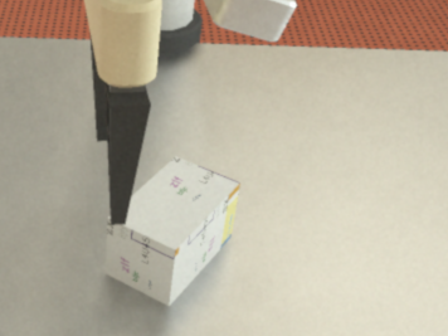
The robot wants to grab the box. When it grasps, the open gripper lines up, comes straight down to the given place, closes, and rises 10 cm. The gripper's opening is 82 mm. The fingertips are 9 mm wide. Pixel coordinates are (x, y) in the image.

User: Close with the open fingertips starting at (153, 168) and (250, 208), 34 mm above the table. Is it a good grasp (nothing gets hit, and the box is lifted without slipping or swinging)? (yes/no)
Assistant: yes
